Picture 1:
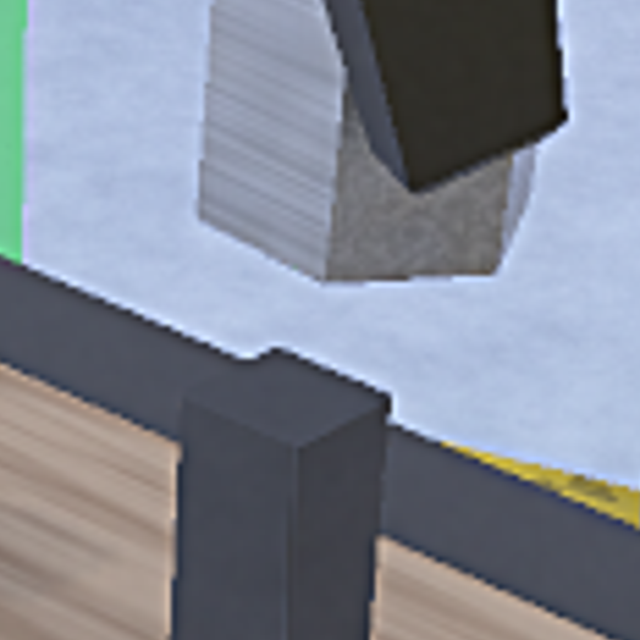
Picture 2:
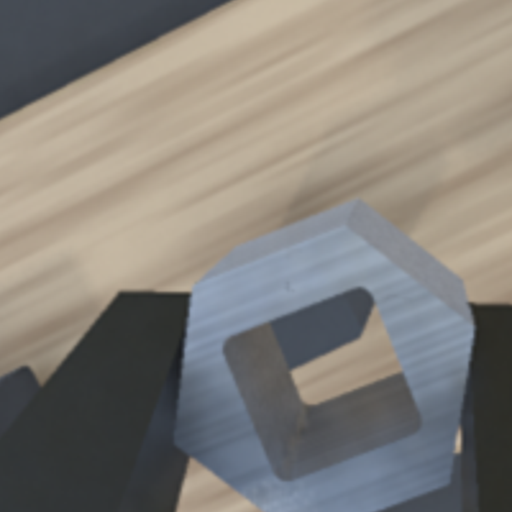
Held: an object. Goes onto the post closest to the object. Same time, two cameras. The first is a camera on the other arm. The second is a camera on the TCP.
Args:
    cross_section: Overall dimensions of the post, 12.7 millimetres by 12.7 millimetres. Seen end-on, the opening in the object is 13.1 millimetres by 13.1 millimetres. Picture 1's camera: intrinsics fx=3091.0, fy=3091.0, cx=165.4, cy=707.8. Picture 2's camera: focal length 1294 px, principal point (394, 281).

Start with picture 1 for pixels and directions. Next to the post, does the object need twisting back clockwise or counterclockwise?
counterclockwise
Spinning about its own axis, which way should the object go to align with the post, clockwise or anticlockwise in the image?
It should go anticlockwise.
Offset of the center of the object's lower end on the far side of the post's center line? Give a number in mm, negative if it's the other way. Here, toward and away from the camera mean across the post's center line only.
-5.9
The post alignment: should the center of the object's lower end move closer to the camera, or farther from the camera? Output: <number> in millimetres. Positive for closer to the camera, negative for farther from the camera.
-5.9
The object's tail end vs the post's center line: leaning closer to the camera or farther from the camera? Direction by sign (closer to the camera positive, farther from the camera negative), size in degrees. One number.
+2
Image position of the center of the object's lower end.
(365, 211)
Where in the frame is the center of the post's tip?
(286, 395)
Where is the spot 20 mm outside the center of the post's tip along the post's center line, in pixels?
(302, 165)
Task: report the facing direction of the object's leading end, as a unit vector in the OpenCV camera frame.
[-0.06, 0.81, 0.58]
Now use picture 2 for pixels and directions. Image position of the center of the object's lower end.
(340, 326)
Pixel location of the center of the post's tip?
(292, 310)
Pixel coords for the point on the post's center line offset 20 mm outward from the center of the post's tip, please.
(265, 345)
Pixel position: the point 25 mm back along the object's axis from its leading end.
(323, 382)
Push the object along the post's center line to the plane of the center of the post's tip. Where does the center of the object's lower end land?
(356, 296)
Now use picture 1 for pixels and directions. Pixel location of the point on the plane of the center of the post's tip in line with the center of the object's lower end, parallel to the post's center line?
(346, 434)
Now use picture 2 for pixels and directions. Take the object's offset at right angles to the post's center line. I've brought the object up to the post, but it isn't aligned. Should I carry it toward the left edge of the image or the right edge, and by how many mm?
The left edge, 7.6 mm
